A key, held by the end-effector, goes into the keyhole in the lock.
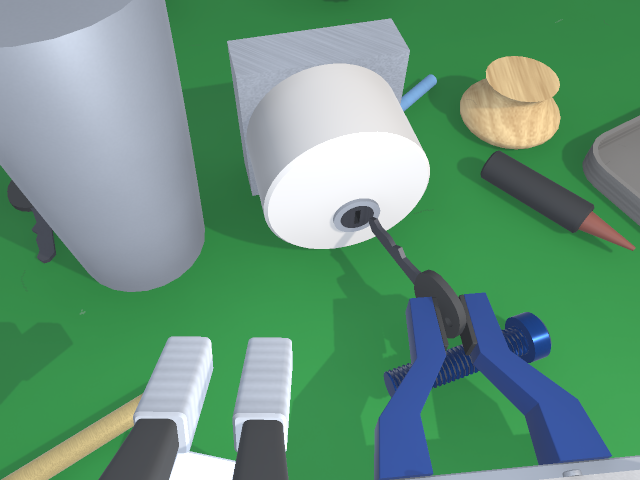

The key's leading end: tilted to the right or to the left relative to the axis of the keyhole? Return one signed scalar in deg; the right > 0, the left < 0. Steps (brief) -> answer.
Leading end at (370, 219)
50 mm back along its center line: (445, 312)
If it were straight, that would be at (412, 325)
The difference has a component of 36.1 px to the right
At about 2.76 px/mm, that's 36.1 / 2.76 = 13.1 mm
Its tail end leans asin(13.1 / 50) = 15° that way, so its leading end points to the left
So: -15
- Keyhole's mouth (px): (357, 217)
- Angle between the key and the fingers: 25°
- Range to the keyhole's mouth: 22.1 cm
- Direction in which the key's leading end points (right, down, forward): [-0.50, -0.71, 0.50]
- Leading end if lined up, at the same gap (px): (359, 222)
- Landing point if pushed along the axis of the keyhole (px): (368, 214)
